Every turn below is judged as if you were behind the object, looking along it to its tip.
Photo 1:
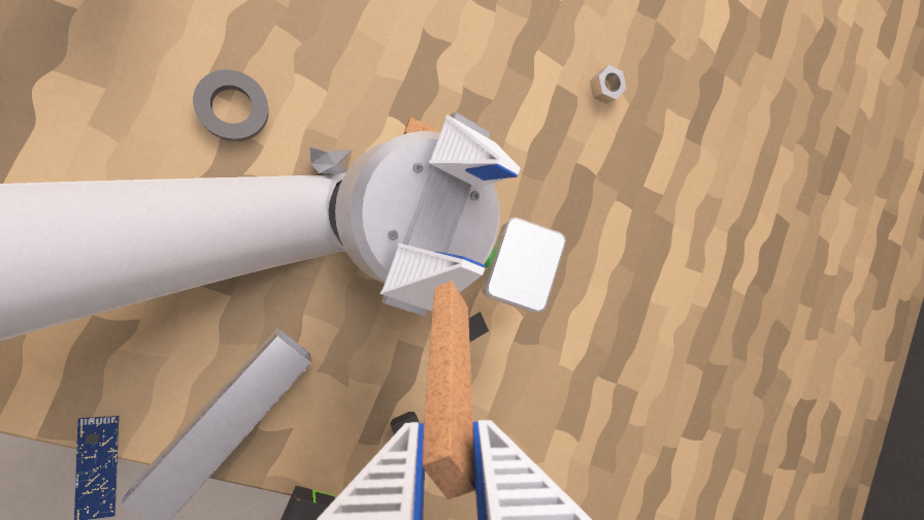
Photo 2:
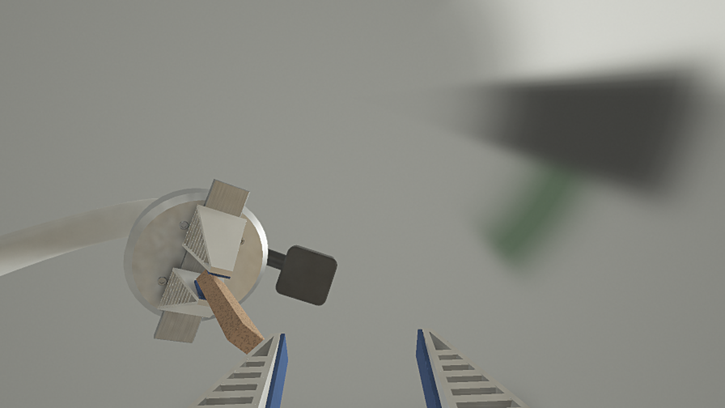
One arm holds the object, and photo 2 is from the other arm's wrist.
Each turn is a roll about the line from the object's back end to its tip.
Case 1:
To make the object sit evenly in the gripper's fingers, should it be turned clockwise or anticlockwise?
Clockwise
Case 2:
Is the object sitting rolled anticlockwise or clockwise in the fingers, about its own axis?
Anticlockwise
